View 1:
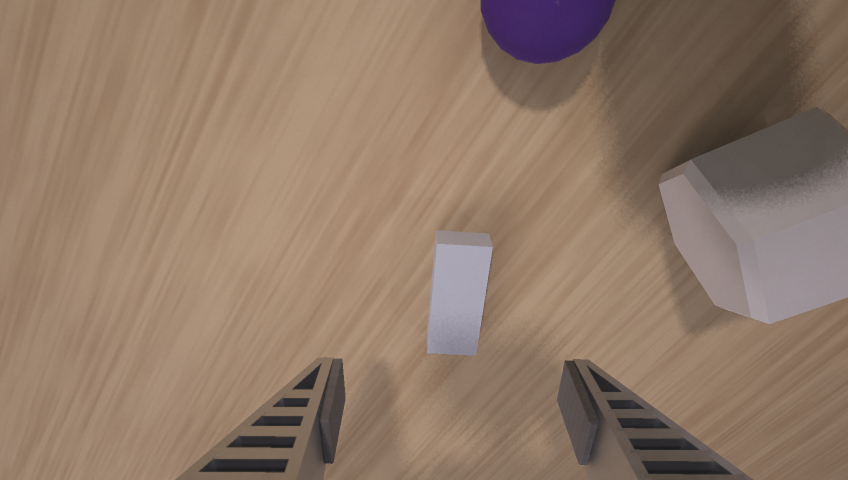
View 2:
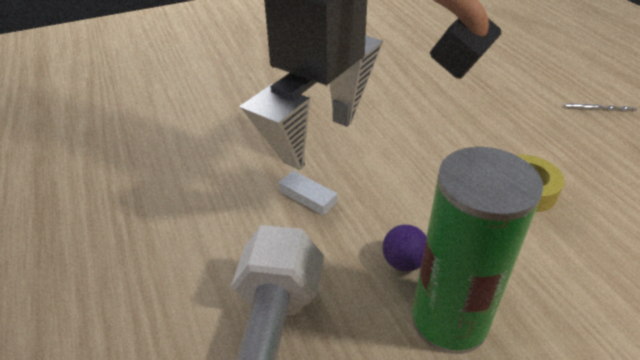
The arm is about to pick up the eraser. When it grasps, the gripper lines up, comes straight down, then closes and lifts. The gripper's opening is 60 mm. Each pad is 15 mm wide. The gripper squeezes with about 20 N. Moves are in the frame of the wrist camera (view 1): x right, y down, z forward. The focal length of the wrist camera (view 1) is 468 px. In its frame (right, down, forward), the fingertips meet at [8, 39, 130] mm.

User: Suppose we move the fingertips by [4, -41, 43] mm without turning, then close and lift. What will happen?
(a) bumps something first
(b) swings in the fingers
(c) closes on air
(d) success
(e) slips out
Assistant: d

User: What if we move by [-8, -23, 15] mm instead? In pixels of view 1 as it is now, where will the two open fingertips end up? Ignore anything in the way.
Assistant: [327, 290] and [521, 292]

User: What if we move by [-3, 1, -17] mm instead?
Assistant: [320, 404] and [569, 406]

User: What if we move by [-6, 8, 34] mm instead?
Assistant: [344, 373] and [515, 375]
